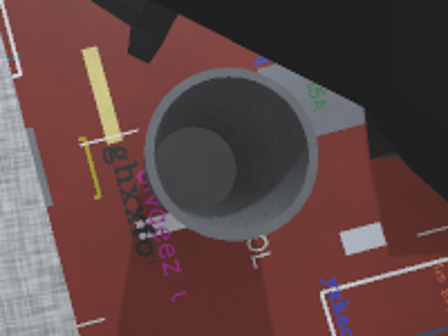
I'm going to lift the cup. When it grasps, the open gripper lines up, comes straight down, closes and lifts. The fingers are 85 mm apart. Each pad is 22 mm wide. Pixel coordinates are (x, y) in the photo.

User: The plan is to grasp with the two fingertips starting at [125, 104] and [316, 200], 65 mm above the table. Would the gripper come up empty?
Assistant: No
